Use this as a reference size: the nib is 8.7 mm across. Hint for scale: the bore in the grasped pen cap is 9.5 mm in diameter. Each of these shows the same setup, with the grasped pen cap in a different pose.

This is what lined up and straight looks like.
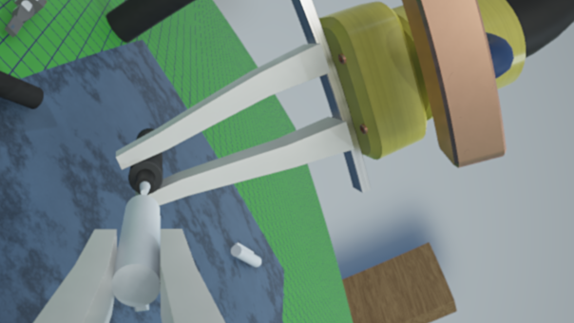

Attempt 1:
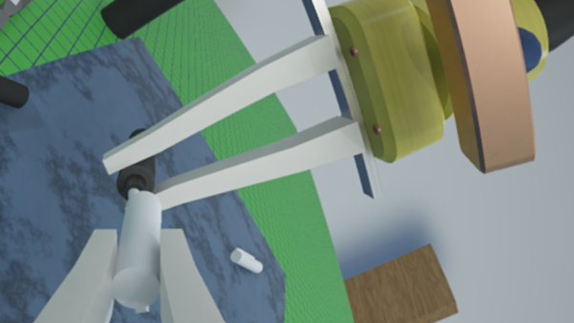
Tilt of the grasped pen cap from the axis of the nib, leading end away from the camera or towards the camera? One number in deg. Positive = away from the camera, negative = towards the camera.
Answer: -2

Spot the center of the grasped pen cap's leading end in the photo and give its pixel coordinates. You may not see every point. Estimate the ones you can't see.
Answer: (143, 207)

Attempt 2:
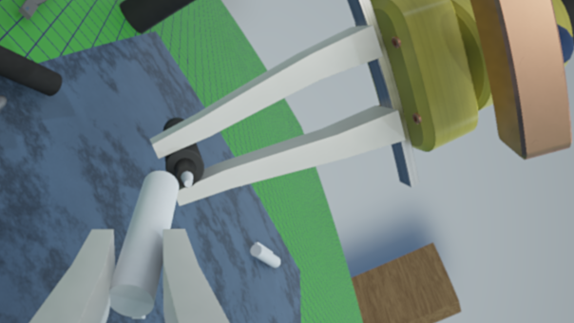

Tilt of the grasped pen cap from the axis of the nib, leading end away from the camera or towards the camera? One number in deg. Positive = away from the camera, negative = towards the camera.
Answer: -15

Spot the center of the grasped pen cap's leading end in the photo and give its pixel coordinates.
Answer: (161, 185)

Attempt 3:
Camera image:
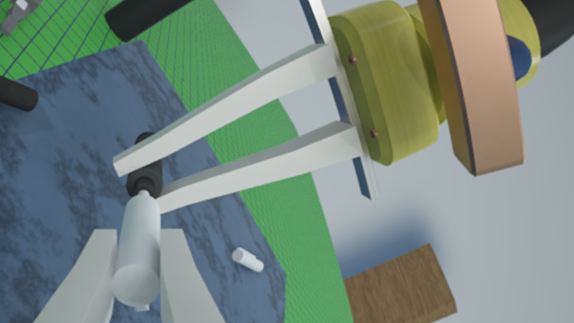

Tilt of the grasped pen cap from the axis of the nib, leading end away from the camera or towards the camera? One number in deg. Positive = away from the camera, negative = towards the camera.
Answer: 0

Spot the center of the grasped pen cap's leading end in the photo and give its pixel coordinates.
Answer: (142, 210)

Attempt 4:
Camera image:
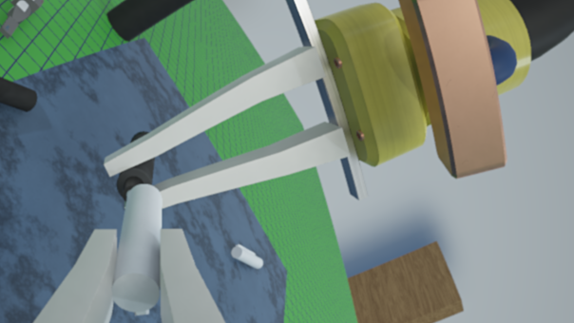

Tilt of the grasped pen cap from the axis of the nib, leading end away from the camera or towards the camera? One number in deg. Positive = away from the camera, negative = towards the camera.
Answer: -6

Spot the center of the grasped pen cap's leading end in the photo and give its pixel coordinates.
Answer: (144, 199)

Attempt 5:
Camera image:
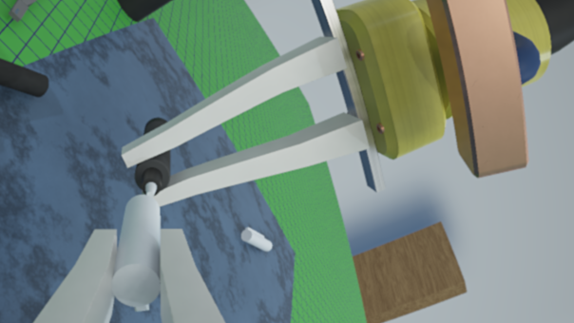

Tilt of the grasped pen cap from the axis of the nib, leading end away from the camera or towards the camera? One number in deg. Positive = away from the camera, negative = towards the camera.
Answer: 4

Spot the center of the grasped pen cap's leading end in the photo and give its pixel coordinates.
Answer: (142, 210)

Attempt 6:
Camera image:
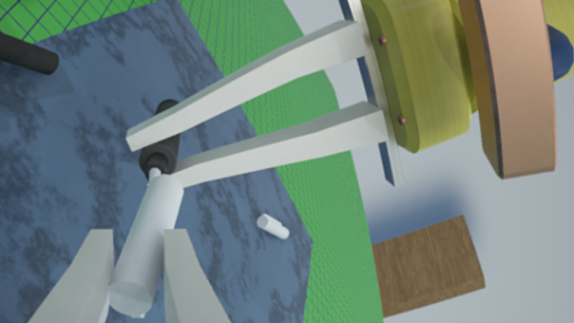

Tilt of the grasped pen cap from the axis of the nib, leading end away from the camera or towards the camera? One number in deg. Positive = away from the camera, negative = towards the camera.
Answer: -9

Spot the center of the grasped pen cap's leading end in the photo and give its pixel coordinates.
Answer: (165, 189)

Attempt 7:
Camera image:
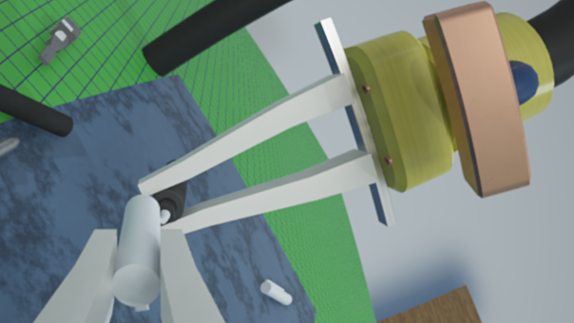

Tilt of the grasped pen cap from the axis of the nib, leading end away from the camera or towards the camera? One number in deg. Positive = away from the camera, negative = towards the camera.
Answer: -3

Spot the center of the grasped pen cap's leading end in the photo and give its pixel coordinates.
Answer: (142, 210)
